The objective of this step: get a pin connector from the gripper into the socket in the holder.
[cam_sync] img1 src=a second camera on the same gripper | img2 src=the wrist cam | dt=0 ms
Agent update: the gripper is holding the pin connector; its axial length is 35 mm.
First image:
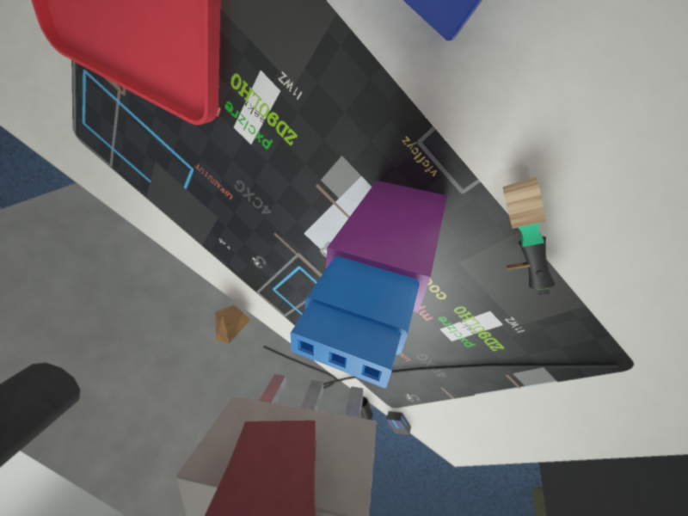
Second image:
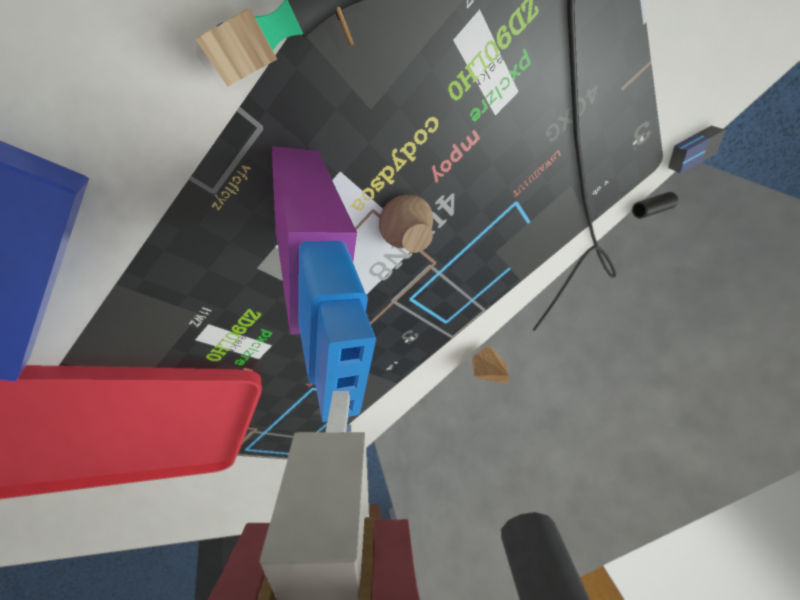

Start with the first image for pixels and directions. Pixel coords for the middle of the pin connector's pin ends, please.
[317, 385]
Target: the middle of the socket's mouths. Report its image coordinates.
[337, 360]
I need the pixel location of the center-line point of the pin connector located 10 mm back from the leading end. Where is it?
[307, 412]
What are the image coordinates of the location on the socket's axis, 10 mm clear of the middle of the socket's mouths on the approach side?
[325, 386]
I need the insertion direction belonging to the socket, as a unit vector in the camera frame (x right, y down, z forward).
[0.36, -0.57, 0.74]
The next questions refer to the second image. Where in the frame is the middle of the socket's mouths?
[346, 383]
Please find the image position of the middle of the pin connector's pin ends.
[344, 429]
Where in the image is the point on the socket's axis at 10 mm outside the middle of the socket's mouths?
[355, 415]
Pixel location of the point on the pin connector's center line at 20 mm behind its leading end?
[333, 514]
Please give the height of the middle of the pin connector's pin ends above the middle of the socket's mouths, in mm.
12.0
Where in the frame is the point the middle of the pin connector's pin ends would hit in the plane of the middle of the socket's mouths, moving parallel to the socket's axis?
[335, 389]
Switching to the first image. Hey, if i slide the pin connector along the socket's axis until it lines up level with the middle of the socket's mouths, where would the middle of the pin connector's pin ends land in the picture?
[333, 353]
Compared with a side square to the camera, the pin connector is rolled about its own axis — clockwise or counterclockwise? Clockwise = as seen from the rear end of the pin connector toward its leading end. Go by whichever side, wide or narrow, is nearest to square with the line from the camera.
counterclockwise
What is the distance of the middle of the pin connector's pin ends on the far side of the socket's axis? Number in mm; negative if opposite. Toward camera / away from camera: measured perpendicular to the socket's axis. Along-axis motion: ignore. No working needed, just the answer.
-2.6
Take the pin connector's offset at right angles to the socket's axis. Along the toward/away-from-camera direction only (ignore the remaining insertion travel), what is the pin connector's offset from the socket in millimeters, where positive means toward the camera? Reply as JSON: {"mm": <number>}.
{"mm": 2.6}
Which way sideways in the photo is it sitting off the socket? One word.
left
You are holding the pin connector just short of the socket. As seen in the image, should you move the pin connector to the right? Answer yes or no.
Yes
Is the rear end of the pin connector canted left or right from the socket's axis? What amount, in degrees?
4 deg right
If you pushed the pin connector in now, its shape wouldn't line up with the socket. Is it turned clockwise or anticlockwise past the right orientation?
It's turned anticlockwise past it.
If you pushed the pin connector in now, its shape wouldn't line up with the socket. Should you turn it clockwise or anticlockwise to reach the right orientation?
Turn it clockwise.
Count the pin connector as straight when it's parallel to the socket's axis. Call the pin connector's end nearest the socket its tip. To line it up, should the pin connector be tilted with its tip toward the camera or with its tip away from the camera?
Tilt it 20° with its tip toward the camera.
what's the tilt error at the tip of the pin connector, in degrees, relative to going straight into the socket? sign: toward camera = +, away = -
-20°
